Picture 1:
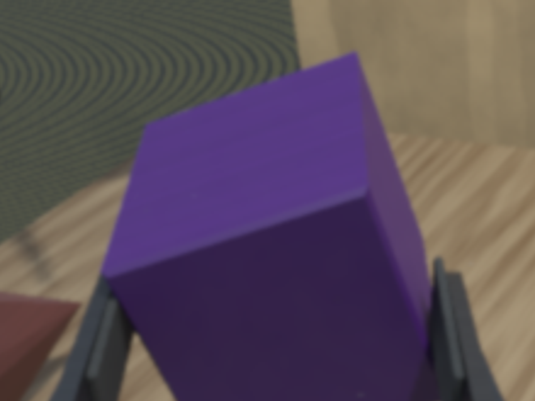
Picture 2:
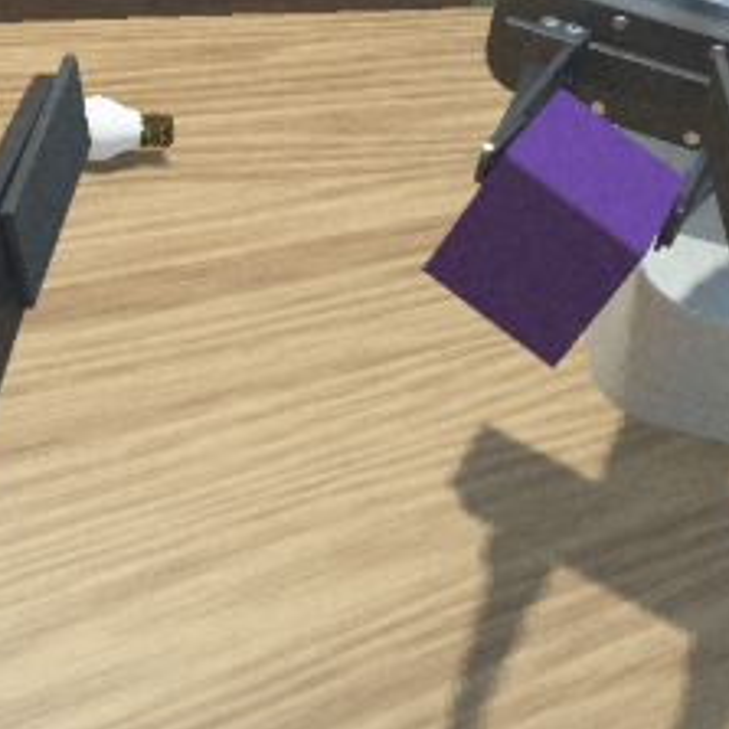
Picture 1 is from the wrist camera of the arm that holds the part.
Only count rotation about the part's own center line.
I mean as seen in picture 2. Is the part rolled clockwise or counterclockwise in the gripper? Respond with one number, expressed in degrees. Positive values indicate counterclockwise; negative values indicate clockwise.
-20
